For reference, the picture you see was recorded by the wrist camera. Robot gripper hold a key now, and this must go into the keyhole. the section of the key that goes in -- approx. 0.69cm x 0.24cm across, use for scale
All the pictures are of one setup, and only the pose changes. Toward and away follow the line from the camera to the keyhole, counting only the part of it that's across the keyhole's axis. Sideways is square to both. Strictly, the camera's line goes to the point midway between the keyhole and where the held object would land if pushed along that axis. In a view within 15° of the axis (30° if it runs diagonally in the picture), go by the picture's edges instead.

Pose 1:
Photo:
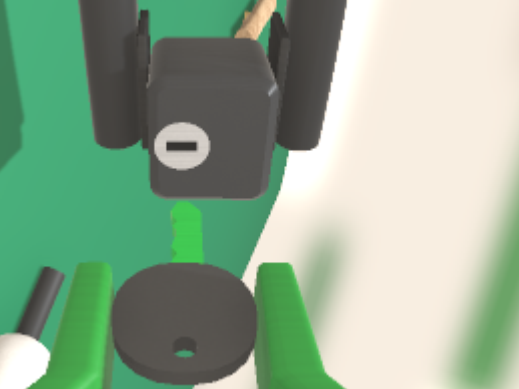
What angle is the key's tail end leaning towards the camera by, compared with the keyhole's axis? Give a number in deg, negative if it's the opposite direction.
0.0

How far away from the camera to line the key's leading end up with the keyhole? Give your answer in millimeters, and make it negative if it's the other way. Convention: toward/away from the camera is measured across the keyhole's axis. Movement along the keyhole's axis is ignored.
0

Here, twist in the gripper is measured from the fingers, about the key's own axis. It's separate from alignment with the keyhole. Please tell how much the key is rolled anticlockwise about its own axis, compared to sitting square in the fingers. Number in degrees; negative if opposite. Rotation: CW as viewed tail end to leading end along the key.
0.0

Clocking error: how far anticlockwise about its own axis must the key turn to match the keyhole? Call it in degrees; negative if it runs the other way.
0.0

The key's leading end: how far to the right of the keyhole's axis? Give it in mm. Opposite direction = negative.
0
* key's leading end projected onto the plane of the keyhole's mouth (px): (181, 146)

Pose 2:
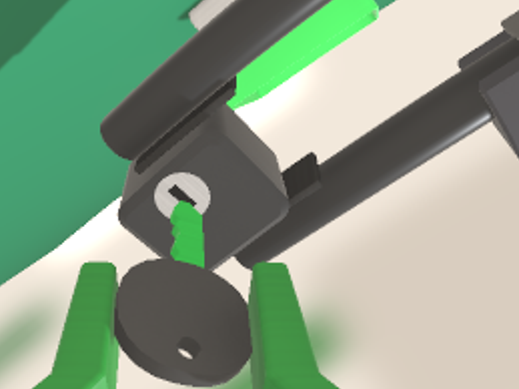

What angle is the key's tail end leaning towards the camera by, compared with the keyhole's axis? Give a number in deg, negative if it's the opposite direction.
-7.6

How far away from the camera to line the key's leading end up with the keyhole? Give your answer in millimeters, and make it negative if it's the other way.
7

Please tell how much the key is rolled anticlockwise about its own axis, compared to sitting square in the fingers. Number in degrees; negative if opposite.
-19.2

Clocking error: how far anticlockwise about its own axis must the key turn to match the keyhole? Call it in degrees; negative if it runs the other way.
-25.6

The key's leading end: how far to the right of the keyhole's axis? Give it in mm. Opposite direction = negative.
0
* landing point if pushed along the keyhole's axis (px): (185, 169)

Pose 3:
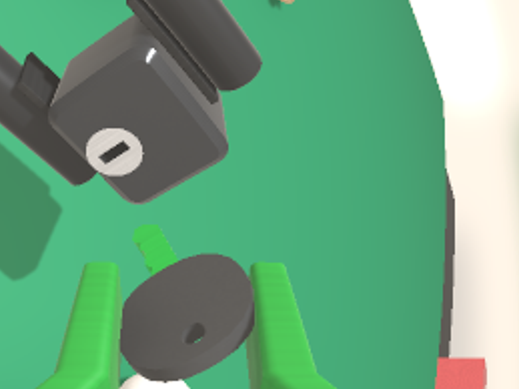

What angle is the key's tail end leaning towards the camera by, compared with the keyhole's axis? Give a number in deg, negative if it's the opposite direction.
14.5

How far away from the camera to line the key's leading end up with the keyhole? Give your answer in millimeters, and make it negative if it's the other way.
-5

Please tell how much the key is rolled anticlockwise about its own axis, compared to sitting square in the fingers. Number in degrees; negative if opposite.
26.4

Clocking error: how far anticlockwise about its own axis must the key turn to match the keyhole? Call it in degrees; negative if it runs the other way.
10.7

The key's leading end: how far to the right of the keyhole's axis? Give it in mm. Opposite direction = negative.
8
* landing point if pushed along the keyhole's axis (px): (145, 174)

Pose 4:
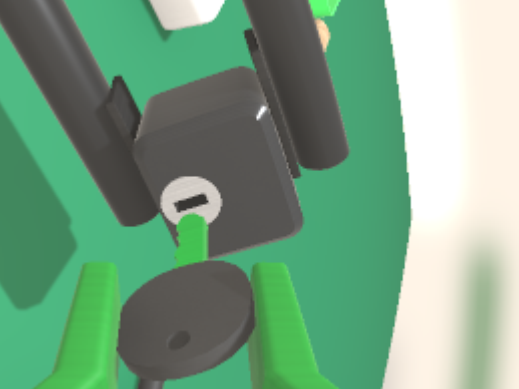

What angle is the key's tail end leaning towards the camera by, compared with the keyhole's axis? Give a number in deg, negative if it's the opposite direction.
0.0

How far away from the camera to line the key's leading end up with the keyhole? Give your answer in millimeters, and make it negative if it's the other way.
0

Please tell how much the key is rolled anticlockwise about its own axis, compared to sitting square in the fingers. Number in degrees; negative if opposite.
21.8

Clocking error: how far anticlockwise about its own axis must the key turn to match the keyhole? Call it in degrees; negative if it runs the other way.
0.0

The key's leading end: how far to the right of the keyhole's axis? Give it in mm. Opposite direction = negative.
0
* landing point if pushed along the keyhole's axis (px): (190, 202)

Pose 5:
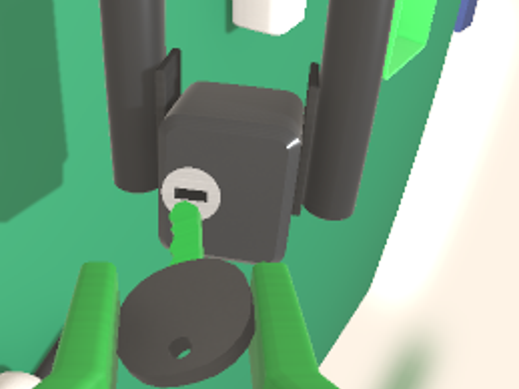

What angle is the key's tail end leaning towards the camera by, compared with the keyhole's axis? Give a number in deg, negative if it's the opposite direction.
-3.2

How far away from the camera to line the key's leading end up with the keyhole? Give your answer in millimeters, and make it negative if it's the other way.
2

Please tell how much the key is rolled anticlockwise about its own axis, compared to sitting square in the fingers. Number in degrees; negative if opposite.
21.6

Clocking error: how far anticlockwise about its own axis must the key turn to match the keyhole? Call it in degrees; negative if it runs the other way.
-21.6
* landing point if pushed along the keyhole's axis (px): (191, 187)

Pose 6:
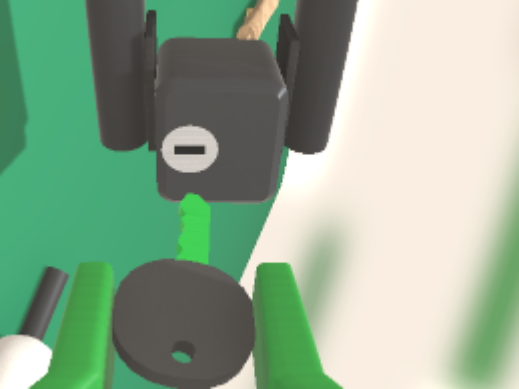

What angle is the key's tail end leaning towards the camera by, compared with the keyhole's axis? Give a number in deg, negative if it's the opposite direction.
-4.0

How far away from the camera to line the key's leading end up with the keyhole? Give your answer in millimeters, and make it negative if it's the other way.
2

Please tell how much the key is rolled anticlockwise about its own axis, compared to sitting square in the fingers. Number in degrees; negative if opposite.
-9.4

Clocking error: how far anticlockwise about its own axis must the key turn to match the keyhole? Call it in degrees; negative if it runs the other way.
9.5

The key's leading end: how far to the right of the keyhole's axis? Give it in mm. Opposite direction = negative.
0
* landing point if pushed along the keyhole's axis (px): (190, 142)

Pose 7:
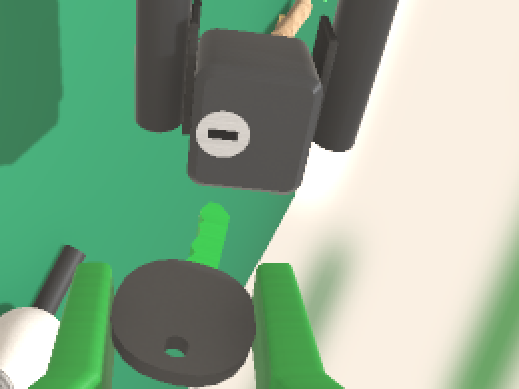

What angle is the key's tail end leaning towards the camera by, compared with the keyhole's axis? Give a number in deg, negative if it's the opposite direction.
-0.1

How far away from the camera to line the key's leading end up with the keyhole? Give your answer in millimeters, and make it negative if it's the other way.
0

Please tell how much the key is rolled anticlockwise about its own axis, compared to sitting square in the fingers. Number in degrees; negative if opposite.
-7.7

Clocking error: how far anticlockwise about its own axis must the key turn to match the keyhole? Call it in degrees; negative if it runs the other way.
4.4

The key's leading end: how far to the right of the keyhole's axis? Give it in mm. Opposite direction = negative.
-2
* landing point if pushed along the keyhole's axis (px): (216, 135)

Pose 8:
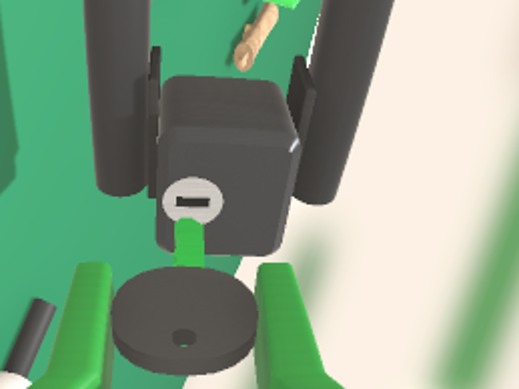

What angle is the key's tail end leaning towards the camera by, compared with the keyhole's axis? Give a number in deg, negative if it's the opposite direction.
9.0

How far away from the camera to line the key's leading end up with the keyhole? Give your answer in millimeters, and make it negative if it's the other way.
0

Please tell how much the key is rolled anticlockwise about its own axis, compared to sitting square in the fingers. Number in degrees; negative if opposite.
-0.1

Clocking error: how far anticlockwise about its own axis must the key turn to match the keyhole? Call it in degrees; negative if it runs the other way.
-2.3

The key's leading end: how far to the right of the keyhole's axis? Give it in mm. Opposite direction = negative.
-2
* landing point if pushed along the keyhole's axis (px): (185, 201)
